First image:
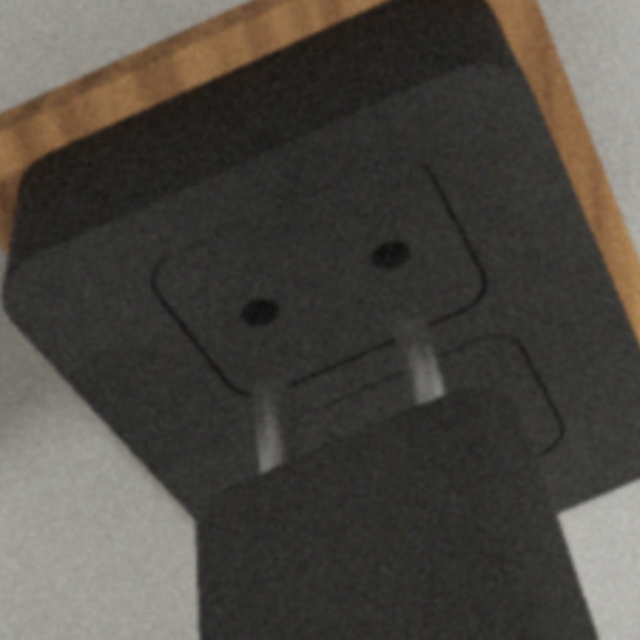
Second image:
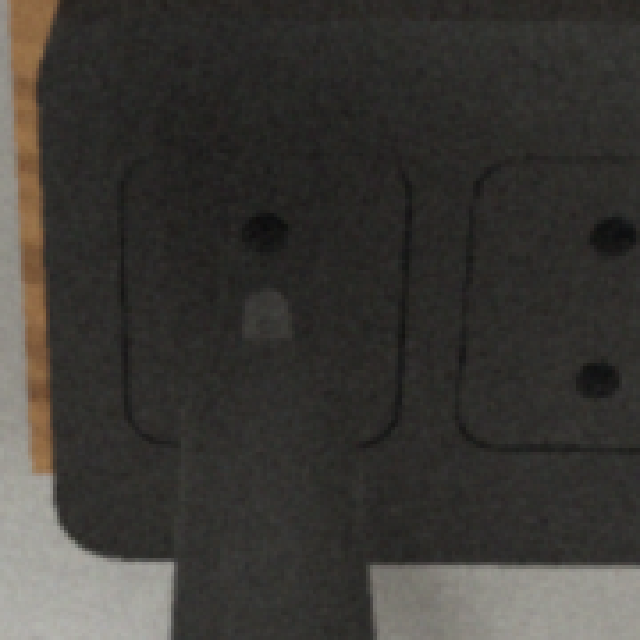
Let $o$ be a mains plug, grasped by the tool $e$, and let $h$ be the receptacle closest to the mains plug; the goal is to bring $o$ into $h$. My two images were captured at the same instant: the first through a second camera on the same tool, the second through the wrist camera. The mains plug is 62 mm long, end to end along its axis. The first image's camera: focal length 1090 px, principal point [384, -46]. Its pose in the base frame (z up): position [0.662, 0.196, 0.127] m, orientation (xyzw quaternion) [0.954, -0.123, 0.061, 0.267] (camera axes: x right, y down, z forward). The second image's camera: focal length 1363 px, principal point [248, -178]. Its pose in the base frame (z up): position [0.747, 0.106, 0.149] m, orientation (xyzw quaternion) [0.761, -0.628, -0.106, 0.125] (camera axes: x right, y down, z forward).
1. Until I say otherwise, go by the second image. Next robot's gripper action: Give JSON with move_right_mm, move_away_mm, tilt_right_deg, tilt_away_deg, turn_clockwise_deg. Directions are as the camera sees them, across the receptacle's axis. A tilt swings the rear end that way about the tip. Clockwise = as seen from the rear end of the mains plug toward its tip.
{"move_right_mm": 0.0, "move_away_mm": 0.1, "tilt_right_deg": 0, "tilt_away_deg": 0, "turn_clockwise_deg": 0}
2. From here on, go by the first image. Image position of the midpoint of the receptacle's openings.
[325, 284]
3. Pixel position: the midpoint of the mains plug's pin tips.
[339, 356]
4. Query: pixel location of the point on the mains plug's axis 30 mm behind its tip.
[383, 600]
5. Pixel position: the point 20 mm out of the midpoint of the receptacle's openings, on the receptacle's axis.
[348, 412]
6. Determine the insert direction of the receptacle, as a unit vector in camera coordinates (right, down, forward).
[-0.18, -0.49, 0.85]
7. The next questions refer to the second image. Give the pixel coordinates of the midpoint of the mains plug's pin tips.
[264, 382]
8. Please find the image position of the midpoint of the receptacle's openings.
[264, 306]
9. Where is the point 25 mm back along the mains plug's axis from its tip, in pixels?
[267, 593]
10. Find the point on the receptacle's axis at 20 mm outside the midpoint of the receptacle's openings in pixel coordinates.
[265, 443]
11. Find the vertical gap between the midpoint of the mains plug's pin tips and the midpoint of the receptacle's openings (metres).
0.0119 m
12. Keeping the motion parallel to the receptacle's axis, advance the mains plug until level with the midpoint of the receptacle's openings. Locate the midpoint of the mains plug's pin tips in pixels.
[264, 305]
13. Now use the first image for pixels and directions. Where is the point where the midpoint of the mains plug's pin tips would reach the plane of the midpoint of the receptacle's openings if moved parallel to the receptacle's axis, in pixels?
[326, 283]
